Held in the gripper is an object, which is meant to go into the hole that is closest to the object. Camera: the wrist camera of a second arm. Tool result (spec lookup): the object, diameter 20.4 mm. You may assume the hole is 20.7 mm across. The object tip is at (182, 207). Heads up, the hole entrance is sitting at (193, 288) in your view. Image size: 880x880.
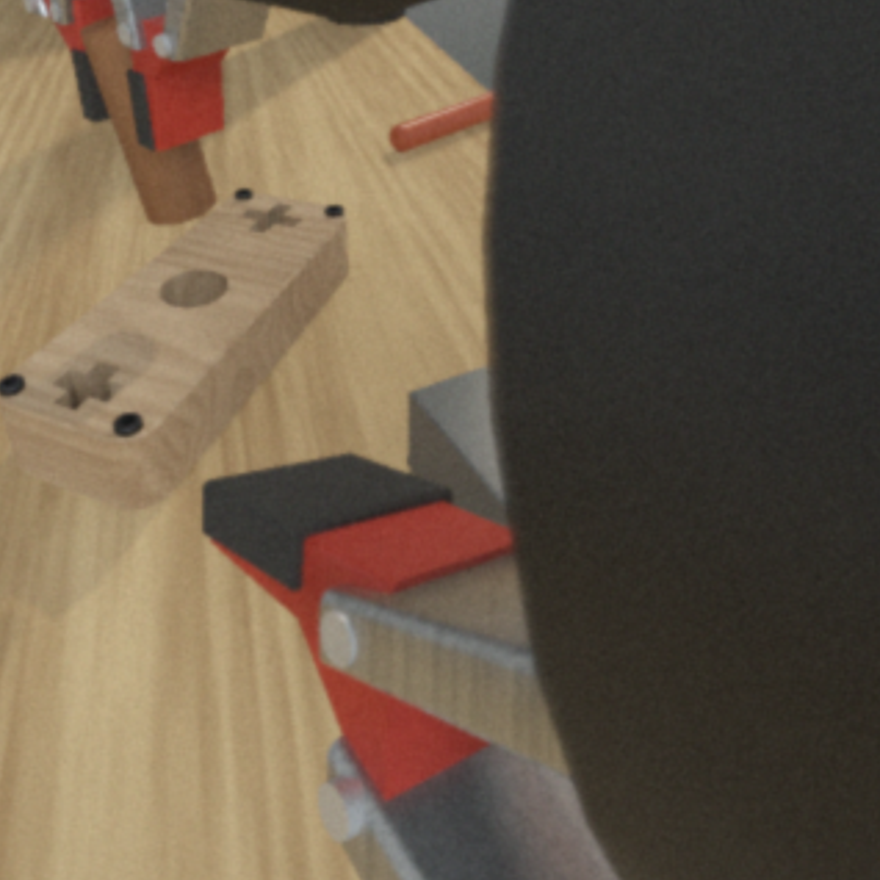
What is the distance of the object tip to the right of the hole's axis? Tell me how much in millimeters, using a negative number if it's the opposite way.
-0.1
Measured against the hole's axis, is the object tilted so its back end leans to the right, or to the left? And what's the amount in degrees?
9° left
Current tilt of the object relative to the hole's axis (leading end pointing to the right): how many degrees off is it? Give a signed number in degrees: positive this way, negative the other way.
9
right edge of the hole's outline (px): (228, 282)
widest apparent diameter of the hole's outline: 71 px
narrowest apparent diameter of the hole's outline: 37 px
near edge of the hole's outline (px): (196, 307)
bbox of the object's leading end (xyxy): [146, 190, 217, 226]
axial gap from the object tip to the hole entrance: 26.9 mm
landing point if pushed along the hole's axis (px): (193, 288)
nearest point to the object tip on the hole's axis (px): (182, 207)
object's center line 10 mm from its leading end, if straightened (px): (177, 175)
